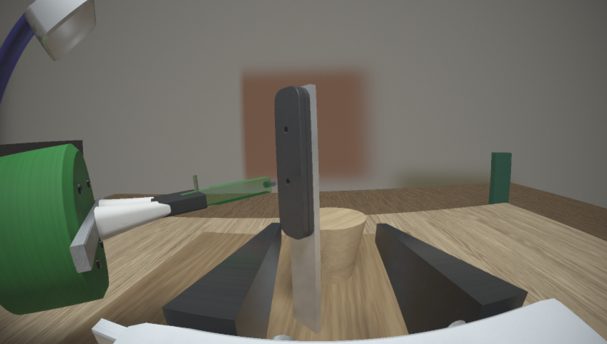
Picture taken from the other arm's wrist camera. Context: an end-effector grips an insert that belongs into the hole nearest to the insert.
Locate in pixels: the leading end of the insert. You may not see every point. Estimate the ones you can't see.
(274, 182)
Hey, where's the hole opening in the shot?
(287, 182)
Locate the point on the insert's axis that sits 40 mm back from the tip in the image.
(220, 194)
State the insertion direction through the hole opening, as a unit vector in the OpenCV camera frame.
[0.77, -0.10, 0.63]
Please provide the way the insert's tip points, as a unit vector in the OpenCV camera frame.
[0.76, -0.15, 0.63]
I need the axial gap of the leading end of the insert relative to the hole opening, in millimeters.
9.0 mm
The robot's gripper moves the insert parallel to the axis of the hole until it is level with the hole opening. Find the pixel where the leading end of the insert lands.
(284, 181)
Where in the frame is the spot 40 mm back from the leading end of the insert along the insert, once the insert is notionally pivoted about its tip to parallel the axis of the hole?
(220, 191)
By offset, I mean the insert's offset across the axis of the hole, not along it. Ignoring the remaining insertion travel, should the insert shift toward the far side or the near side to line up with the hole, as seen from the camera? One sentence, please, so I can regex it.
It should shift toward the near side.
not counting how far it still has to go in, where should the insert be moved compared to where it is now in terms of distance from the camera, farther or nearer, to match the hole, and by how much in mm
nearer, 3.3 mm
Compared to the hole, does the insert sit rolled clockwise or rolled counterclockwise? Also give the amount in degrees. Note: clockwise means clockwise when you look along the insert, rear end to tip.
Hard to tell from this view: probably between 16° clockwise and 48° counterclockwise. I'd look again from closer, or from another side.
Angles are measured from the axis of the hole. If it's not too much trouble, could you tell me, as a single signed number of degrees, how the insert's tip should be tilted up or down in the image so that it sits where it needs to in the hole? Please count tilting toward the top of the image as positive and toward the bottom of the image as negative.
-3°
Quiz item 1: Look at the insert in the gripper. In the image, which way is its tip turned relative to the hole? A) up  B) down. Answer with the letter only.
A
